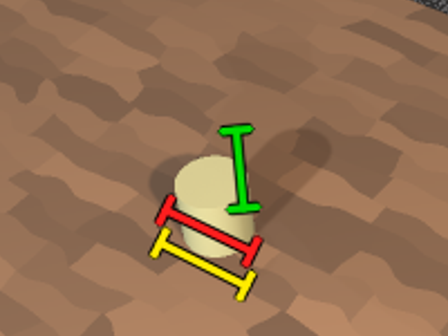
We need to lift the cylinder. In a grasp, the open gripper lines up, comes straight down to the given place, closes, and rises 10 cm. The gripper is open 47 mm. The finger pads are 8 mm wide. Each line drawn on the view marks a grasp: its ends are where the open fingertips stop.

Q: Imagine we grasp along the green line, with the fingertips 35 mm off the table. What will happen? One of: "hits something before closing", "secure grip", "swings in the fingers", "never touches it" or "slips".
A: never touches it
